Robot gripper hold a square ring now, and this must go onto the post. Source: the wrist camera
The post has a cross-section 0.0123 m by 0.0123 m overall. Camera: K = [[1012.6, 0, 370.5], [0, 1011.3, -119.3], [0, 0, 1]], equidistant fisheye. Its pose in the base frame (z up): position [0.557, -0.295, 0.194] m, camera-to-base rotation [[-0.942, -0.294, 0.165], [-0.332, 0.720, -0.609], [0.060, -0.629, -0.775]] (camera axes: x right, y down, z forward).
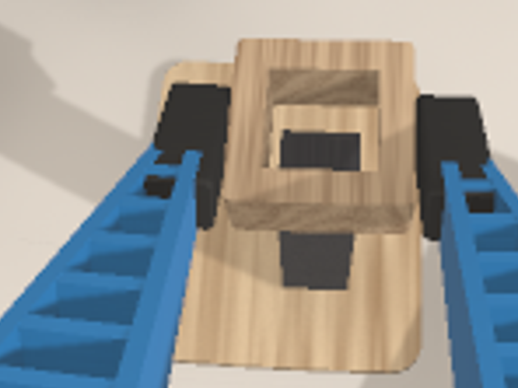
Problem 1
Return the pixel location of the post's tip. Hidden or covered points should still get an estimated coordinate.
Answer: (319, 163)

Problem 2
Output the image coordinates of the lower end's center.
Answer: (324, 152)

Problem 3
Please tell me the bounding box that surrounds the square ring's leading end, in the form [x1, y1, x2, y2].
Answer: [230, 75, 412, 234]

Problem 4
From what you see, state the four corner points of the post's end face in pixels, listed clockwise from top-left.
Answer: (291, 135), (350, 138), (349, 193), (287, 190)

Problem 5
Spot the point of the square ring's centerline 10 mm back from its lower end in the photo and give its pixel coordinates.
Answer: (321, 121)

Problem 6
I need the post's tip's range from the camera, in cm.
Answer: 15.4 cm

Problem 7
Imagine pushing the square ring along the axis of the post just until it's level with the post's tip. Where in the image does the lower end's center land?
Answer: (323, 169)

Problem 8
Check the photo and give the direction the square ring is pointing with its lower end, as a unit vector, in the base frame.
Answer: [-0.06, 0.01, -1.00]

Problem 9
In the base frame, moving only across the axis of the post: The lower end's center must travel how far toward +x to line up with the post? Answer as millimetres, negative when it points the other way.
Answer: 0.8

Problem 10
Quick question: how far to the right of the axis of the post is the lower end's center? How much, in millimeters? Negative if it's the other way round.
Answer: 0.6

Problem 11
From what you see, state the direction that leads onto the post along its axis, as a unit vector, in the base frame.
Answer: [0.00, 0.00, -1.00]

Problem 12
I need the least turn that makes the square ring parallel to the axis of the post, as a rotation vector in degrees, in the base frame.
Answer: [-1, -4, 0]

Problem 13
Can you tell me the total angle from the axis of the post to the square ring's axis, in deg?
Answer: 4°
